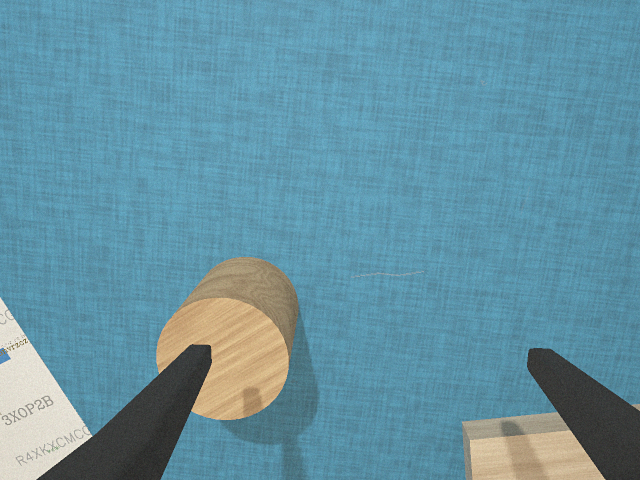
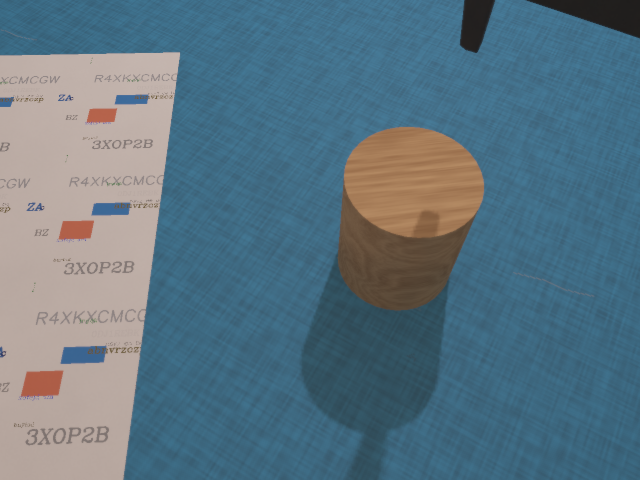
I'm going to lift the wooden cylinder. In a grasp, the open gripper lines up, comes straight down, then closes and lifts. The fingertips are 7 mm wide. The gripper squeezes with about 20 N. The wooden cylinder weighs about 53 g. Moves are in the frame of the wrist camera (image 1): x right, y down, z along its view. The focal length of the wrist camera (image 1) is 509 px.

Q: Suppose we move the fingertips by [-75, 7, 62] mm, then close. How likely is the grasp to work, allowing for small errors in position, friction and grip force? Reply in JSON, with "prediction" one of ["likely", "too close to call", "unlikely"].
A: {"prediction": "unlikely"}
